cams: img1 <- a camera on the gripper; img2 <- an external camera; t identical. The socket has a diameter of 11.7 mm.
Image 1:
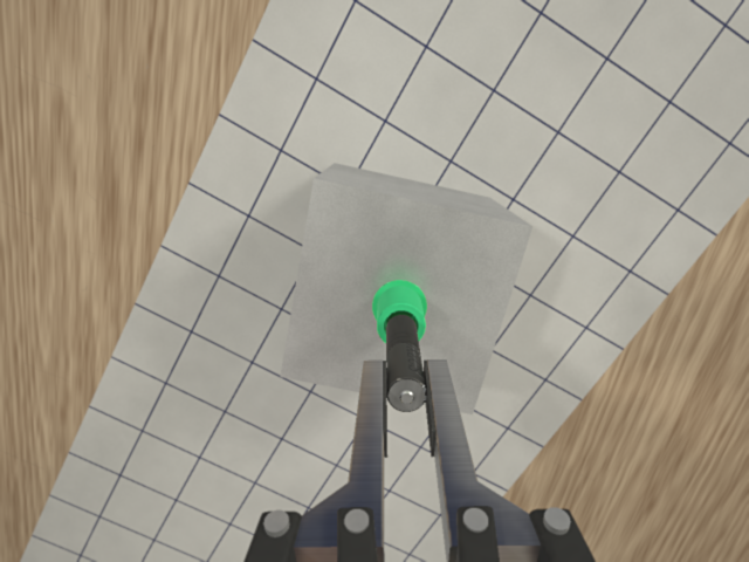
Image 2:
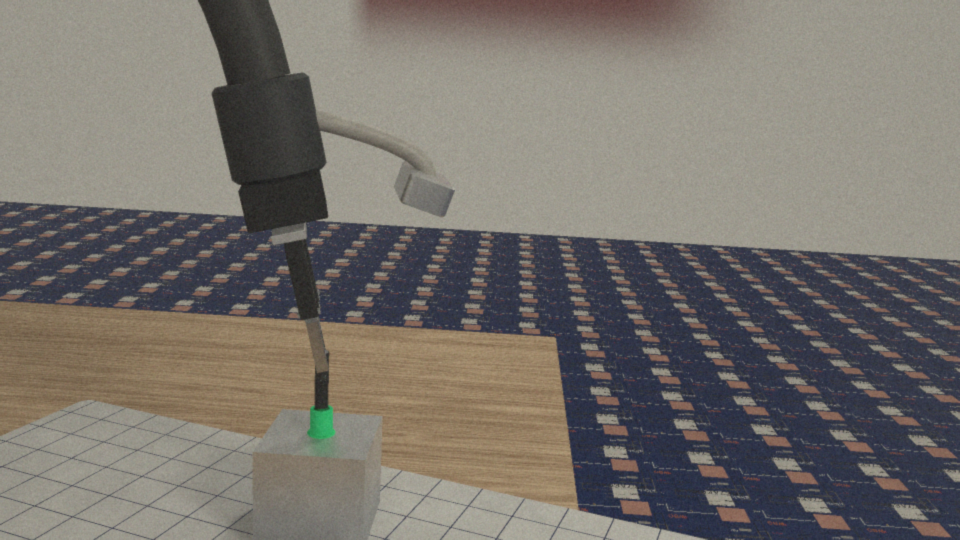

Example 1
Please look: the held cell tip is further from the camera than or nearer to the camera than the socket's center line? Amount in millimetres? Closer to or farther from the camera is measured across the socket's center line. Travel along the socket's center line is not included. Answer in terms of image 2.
0.0 mm
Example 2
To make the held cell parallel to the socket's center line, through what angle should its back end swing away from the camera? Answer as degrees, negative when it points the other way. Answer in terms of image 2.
-0.1
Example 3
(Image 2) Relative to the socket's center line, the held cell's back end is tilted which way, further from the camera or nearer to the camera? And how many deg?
Further, 0.1°
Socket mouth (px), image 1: (401, 326)
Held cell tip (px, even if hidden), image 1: (401, 328)
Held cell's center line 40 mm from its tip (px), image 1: (406, 387)
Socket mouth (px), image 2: (321, 408)
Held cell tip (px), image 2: (321, 406)
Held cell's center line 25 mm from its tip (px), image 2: (321, 375)
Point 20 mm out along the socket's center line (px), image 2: (322, 383)
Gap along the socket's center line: 1.1 mm
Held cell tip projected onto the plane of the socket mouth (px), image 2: (321, 408)
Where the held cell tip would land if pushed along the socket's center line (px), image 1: (401, 327)
